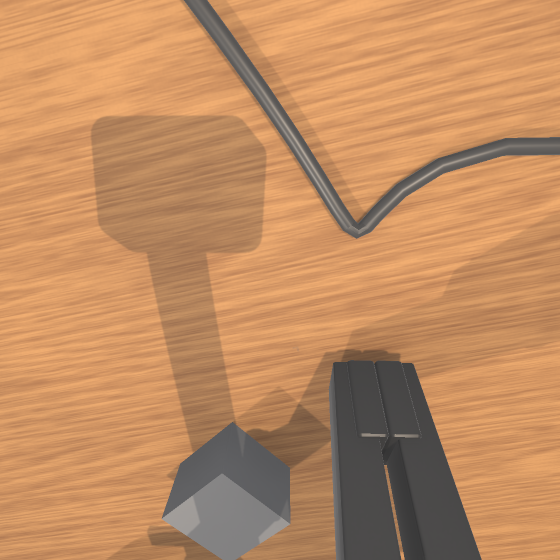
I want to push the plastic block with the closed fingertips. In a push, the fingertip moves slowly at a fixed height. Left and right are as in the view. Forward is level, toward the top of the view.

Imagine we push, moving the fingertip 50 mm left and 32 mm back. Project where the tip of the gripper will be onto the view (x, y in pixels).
[221, 452]

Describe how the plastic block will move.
It slides, and turns counterclockwise by about 45° (seen from above).
